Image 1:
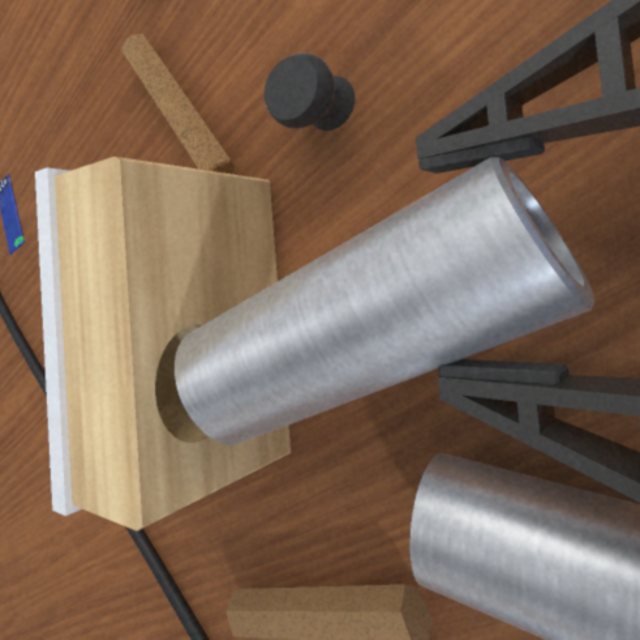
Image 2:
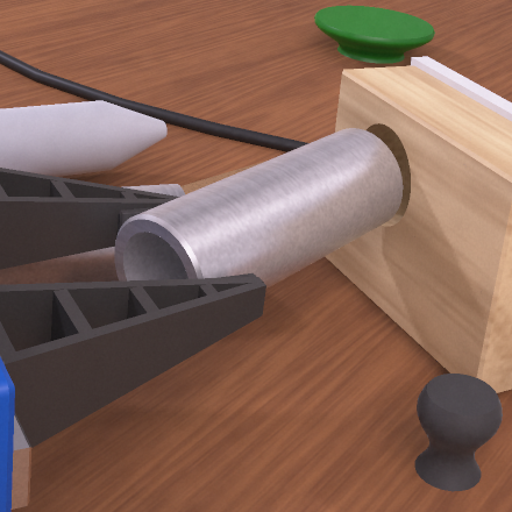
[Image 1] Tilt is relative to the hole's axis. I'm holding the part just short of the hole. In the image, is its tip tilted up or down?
Down
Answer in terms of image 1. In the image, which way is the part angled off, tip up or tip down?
Tip down
